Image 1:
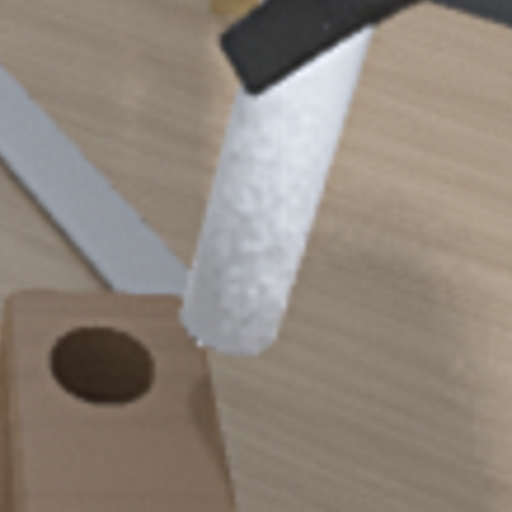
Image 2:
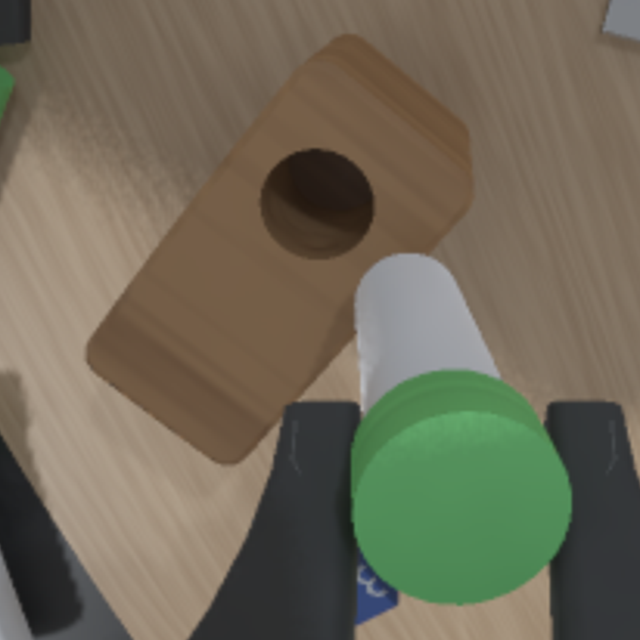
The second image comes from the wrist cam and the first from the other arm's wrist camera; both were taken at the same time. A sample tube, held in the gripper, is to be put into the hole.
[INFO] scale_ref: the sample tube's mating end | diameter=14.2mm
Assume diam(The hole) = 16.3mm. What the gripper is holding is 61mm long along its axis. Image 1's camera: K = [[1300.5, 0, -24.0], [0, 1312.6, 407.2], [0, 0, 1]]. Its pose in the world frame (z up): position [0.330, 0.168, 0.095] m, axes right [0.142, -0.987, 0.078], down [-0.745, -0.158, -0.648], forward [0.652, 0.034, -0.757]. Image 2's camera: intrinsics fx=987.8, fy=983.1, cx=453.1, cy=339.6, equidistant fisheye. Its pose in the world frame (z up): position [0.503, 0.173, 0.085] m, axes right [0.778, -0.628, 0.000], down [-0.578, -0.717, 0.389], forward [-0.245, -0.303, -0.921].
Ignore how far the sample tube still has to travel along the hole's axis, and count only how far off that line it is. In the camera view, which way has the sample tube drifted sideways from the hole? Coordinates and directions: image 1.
To the right

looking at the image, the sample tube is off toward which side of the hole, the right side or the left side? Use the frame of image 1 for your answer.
the right side

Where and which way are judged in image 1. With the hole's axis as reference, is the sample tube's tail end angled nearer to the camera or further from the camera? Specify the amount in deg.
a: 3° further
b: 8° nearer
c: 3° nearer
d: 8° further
d

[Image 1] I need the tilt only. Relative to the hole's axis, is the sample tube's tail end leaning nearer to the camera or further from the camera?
further

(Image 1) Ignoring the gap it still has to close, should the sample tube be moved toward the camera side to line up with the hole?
Yes

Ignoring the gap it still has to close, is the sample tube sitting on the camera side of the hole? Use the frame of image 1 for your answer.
No
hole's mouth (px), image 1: (102, 365)
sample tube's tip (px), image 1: (227, 328)
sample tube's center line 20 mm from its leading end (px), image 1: (260, 212)
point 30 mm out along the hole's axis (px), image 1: (136, 212)
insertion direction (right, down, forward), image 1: [-0.08, 0.65, 0.76]
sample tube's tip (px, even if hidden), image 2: (407, 302)
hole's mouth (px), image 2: (316, 205)
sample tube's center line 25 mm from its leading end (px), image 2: (423, 362)
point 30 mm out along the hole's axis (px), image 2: (281, 275)
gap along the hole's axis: 9 mm
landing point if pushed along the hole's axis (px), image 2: (409, 280)
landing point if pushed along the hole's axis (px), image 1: (214, 368)
